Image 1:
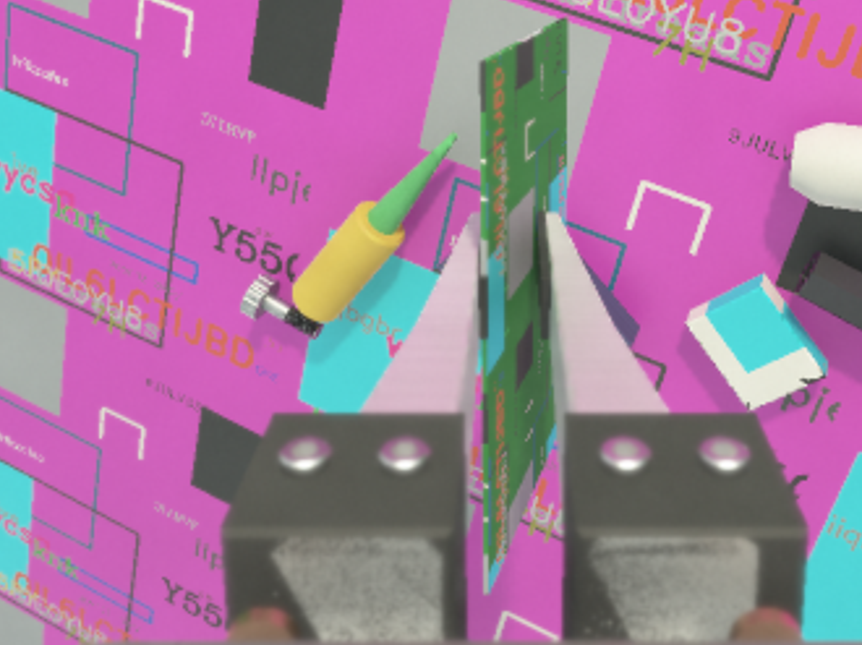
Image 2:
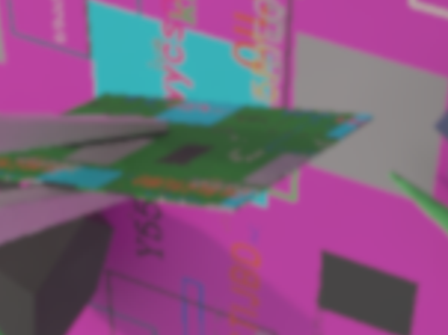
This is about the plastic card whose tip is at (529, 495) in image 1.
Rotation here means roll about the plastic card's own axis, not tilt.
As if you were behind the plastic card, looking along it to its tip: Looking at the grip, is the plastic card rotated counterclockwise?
No
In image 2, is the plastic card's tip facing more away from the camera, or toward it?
Toward
